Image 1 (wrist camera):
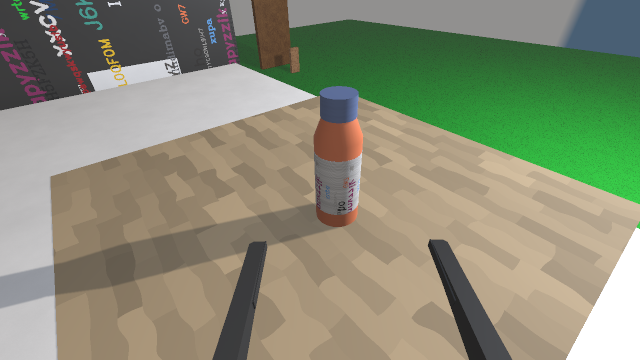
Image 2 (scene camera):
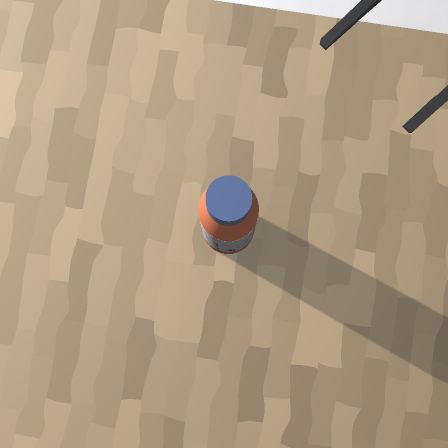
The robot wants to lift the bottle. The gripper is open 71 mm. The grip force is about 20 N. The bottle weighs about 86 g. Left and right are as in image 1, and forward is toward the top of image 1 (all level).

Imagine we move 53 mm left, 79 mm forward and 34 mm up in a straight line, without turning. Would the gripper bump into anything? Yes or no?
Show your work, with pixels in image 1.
Path of the gripper's tip: (347, 243) to (249, 104)
Height above the table: 90 mm to 124 mm
Nothing is in the way.
Answer: No
